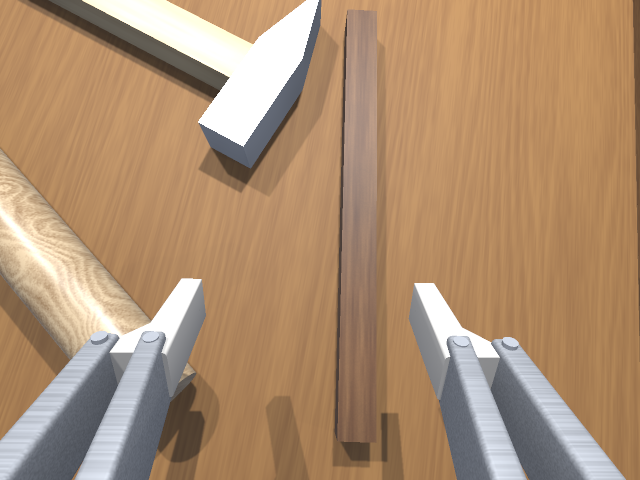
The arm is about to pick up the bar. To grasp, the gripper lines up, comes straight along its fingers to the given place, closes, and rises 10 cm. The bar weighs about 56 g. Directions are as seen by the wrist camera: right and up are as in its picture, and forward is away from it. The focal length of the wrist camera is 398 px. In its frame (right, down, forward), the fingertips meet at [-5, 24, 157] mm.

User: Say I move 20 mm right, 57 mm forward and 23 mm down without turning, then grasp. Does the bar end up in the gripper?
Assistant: Yes.

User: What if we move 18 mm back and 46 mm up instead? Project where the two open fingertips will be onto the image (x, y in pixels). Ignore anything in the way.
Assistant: [189, 172] and [422, 178]

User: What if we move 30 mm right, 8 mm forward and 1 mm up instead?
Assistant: [283, 292] and [479, 295]

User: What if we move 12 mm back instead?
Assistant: [194, 302] and [418, 306]

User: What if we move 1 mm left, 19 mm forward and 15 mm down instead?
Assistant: [214, 325] and [399, 328]

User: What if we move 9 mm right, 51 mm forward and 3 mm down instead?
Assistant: [249, 290] and [406, 293]

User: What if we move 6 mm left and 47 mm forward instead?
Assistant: [219, 284] and [378, 287]

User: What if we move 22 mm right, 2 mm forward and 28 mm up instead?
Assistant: [260, 226] and [464, 230]

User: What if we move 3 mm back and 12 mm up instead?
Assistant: [202, 267] and [412, 271]
